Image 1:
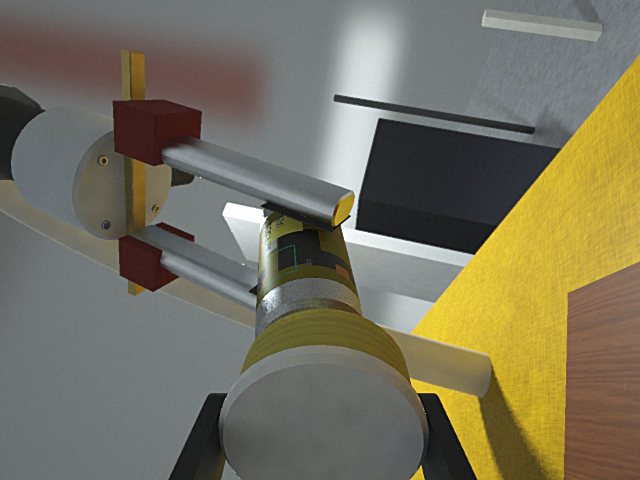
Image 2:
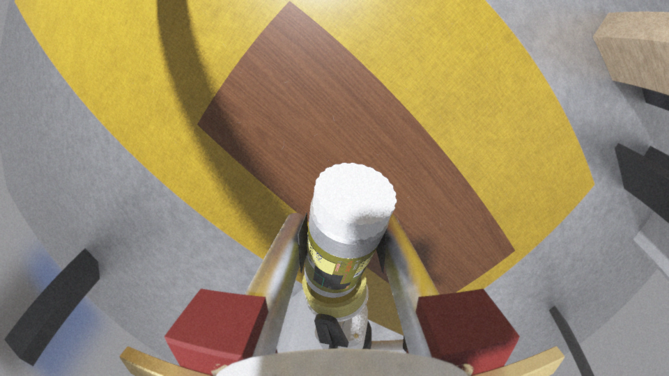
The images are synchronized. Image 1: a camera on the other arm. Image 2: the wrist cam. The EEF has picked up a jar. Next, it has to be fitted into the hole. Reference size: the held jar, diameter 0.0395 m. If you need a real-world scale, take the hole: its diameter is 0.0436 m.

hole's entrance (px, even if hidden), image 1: [325, 379]
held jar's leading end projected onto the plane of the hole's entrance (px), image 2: [334, 285]
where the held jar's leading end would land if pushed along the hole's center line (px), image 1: [308, 374]
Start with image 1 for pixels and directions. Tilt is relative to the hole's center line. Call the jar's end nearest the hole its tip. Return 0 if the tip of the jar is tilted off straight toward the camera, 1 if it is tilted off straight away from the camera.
1
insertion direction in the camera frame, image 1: [-0.03, 0.36, -0.93]
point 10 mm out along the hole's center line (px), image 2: [332, 272]
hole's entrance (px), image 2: [333, 279]
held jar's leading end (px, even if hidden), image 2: [331, 273]
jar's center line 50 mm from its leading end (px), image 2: [342, 236]
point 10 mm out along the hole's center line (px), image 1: [325, 358]
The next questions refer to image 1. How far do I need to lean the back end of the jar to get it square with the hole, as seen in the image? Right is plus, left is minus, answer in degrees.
9°
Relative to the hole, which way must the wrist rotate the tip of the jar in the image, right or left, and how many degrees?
Left, 9 degrees
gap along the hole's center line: 17.1 mm
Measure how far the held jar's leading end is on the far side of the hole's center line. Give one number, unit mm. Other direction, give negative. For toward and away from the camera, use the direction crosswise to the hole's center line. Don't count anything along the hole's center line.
-1.2
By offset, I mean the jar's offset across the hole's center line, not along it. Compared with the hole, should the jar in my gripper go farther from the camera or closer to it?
It should go farther from the camera.
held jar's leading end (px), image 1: [311, 341]
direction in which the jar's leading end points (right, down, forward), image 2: [-0.16, 0.69, 0.70]
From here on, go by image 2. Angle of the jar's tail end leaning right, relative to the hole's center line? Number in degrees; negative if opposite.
12
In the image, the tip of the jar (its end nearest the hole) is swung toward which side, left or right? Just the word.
left
